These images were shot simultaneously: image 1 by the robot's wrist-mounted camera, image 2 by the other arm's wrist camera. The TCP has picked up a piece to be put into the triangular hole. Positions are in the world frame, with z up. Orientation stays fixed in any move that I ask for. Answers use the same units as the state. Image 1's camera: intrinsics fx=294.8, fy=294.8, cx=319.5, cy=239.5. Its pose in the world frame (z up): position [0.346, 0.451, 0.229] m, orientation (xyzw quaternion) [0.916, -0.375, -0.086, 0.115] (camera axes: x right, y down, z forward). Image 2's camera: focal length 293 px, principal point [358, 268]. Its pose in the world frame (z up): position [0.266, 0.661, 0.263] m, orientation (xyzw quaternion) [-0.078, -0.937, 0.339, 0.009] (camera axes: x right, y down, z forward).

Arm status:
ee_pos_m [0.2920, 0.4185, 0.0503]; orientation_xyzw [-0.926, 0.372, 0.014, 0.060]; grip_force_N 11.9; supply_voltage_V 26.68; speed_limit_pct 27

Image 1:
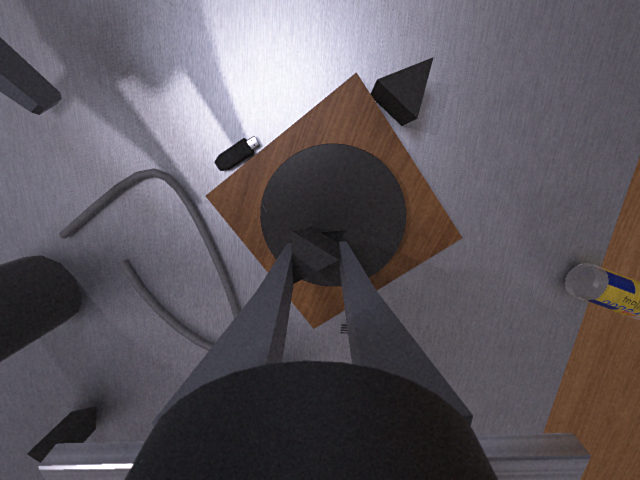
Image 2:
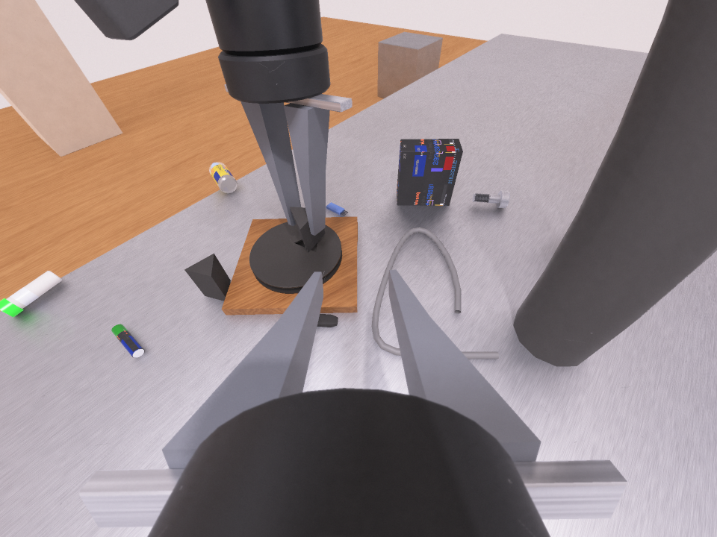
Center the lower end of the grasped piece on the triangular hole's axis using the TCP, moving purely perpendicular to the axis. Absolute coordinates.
[0.2941, 0.4191, 0.0503]

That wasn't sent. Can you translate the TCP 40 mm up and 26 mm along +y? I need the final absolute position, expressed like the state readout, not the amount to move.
[0.2920, 0.4445, 0.0903]
